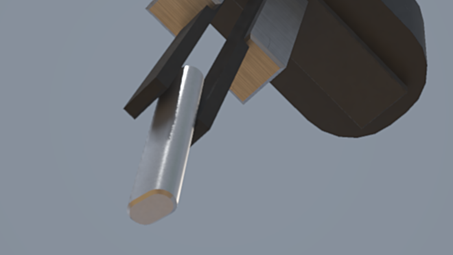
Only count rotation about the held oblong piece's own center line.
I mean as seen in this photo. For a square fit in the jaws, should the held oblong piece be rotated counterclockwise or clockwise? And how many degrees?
Counterclockwise, 10.1°
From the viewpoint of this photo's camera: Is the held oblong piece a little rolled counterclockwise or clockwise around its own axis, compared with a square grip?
Clockwise
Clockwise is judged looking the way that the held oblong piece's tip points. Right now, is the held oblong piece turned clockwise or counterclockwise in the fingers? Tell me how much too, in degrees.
Counterclockwise, 10.1°
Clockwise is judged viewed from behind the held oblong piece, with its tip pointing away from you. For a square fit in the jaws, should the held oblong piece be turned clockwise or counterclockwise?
Clockwise
